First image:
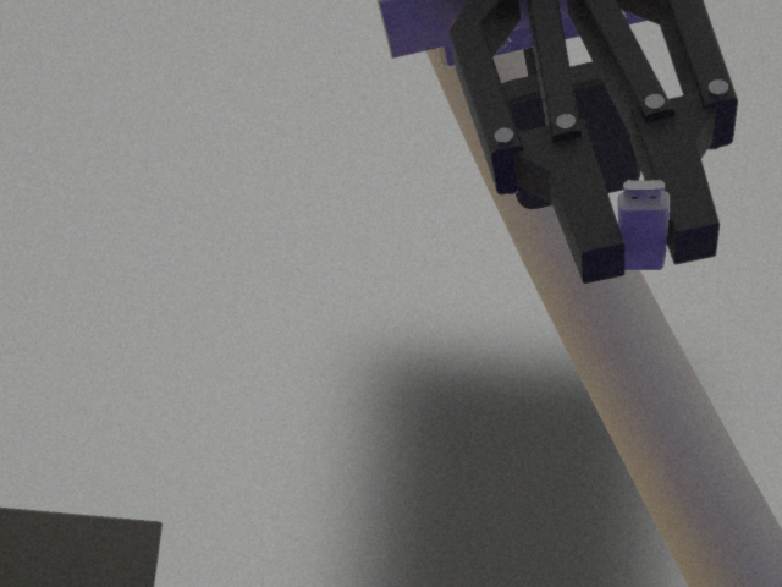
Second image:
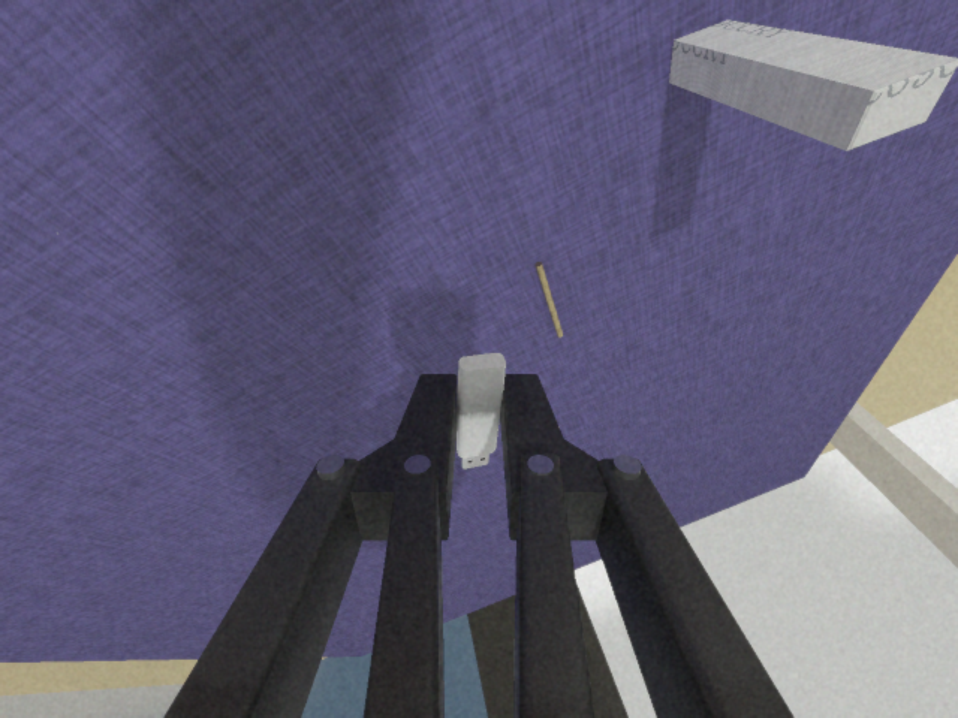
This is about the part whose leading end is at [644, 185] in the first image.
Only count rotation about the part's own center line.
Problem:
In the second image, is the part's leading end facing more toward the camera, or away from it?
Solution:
away
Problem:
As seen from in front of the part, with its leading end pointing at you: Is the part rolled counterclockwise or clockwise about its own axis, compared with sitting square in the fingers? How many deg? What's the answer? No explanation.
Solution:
clockwise, 15°
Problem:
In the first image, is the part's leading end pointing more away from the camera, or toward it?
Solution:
toward
